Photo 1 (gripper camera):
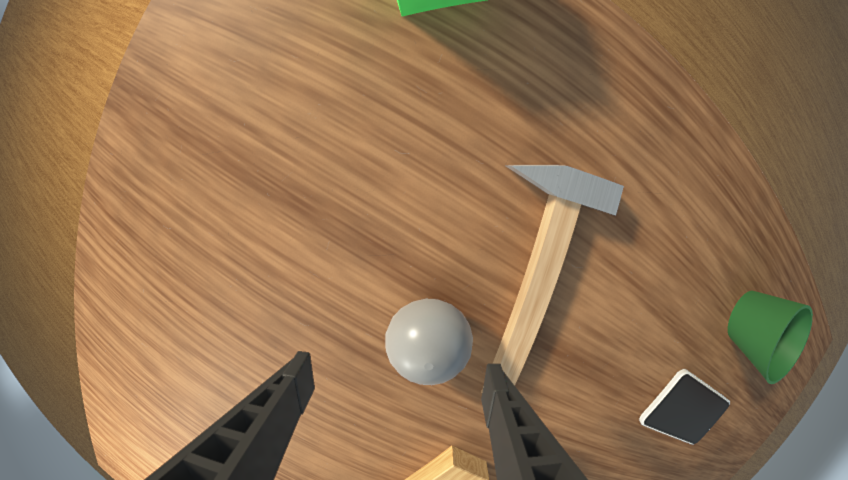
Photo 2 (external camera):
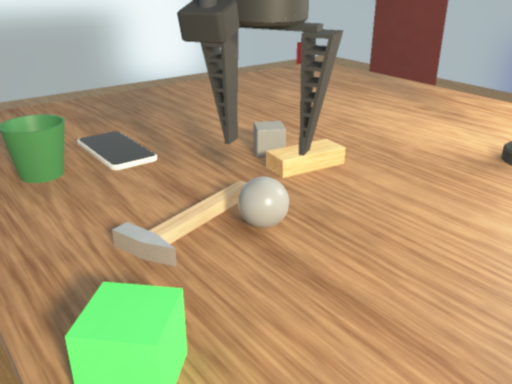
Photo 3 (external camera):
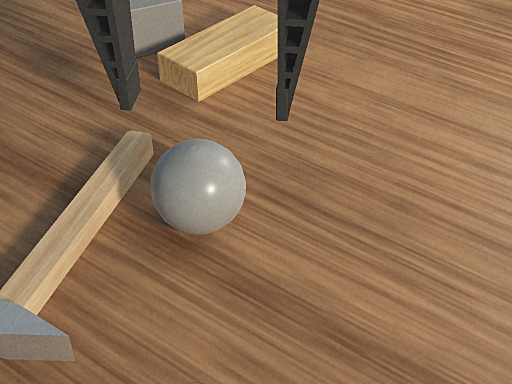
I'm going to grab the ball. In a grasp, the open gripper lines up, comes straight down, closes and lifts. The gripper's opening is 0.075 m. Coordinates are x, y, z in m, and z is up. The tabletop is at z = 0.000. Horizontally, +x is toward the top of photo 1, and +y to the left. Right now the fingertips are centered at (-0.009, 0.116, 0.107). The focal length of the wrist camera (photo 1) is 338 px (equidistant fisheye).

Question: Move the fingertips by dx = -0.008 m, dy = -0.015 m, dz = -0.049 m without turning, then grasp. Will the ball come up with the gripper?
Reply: No.
